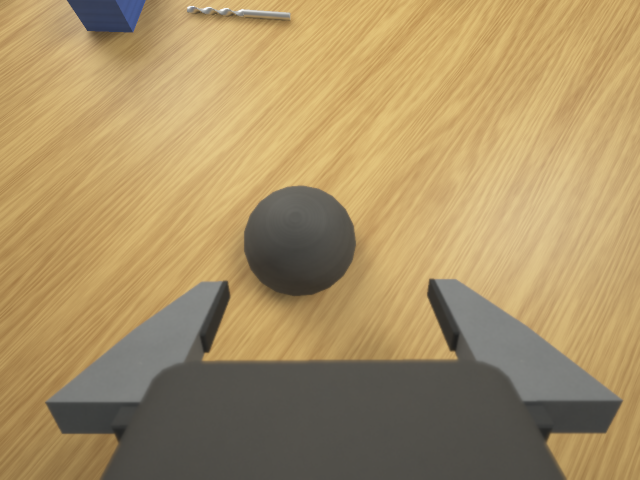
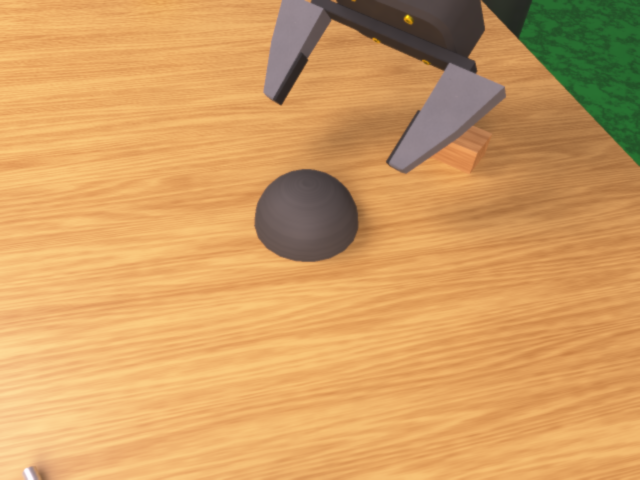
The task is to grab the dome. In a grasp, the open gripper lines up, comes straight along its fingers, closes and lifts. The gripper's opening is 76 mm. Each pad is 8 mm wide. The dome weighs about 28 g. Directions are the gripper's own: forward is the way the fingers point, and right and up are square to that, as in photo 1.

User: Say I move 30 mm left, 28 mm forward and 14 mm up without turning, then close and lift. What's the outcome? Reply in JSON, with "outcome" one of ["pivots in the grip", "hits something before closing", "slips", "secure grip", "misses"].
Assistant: {"outcome": "slips"}

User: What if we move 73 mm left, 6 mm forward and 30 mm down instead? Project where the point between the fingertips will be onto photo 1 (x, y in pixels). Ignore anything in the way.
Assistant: (163, 337)

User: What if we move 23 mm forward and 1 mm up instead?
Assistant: (327, 255)

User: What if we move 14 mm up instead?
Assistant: (327, 256)

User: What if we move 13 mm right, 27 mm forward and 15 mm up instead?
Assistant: (356, 222)

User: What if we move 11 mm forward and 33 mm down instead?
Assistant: (328, 333)

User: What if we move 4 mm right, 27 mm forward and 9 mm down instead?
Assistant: (337, 270)

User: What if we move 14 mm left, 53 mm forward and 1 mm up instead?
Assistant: (299, 226)
